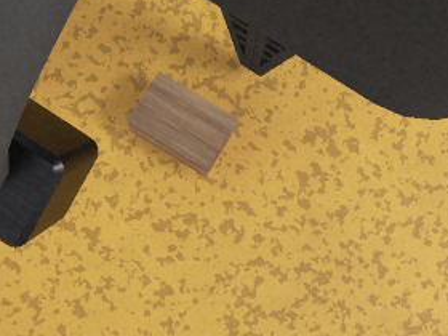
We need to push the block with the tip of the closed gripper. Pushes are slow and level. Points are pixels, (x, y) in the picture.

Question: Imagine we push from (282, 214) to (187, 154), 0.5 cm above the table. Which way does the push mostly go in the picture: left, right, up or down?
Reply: left

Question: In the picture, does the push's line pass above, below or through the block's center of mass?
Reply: Below it

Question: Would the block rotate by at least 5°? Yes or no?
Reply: Yes
